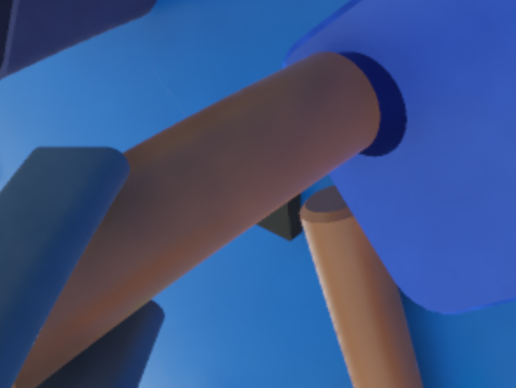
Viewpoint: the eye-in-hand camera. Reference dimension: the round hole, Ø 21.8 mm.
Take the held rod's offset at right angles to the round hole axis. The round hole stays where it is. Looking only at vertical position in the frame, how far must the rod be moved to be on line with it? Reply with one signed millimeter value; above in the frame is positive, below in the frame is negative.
-2.7 mm
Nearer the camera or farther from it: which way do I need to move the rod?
Nearer the camera.
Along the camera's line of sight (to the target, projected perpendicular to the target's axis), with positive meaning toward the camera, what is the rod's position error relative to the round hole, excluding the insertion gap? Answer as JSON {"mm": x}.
{"mm": -3.2}
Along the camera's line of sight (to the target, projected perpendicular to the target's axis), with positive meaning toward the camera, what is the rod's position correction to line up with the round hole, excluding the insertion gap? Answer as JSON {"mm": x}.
{"mm": 3.2}
